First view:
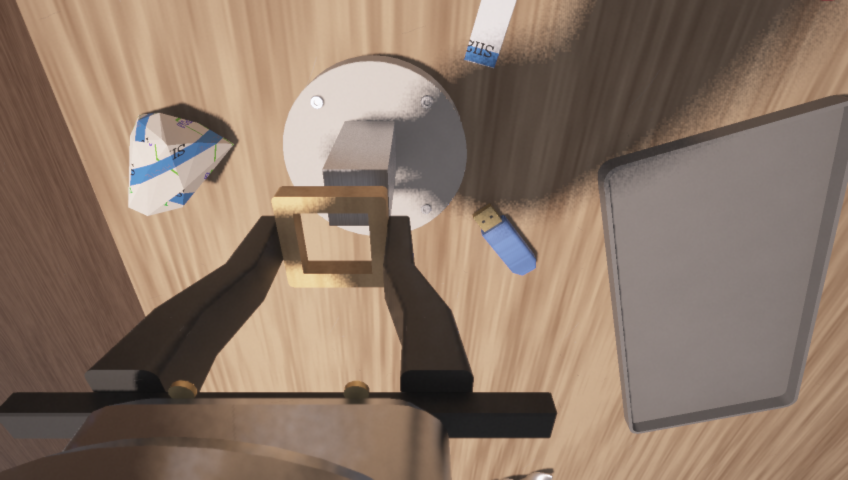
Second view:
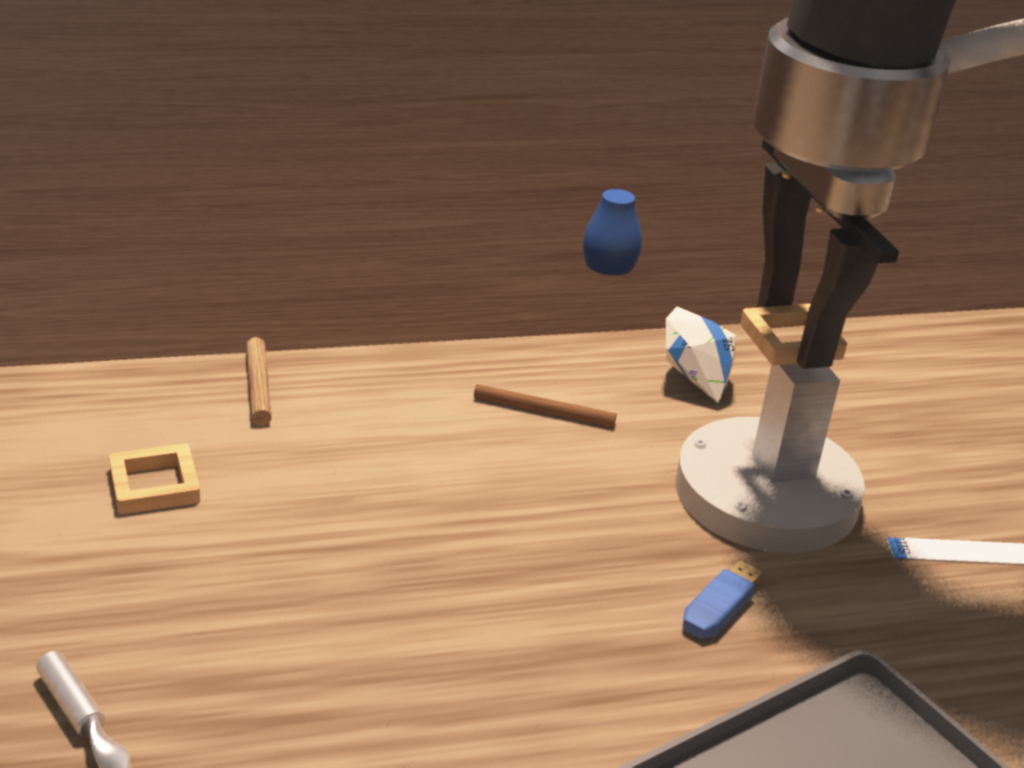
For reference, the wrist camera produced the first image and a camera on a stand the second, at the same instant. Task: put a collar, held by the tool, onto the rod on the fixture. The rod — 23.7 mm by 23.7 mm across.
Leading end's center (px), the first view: (338, 232)
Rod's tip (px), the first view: (357, 198)
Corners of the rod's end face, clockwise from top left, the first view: (322, 169), (387, 169), (389, 225), (329, 225)
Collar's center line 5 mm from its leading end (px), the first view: (335, 239)
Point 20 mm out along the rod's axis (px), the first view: (350, 225)
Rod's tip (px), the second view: (806, 368)
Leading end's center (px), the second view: (791, 341)
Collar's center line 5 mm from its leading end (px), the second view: (793, 332)
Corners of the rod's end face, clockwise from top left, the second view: (773, 357), (817, 353), (840, 380), (794, 384)
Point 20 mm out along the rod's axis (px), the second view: (814, 332)
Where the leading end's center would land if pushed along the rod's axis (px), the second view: (786, 363)
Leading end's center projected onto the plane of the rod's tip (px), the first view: (342, 216)
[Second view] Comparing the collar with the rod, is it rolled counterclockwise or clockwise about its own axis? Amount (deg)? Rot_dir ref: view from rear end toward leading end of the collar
0 deg
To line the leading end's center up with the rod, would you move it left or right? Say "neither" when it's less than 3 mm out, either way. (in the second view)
Right
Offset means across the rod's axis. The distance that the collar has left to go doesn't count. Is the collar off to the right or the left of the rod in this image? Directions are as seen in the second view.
The left
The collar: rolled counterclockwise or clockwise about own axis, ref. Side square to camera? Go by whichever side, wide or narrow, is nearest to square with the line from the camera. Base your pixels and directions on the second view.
Counterclockwise
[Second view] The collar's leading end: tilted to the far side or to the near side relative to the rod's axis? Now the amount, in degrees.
0 deg
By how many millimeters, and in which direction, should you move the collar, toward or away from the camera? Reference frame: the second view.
1.2 mm toward the camera
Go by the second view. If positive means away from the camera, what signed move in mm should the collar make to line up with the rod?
-1.2 mm
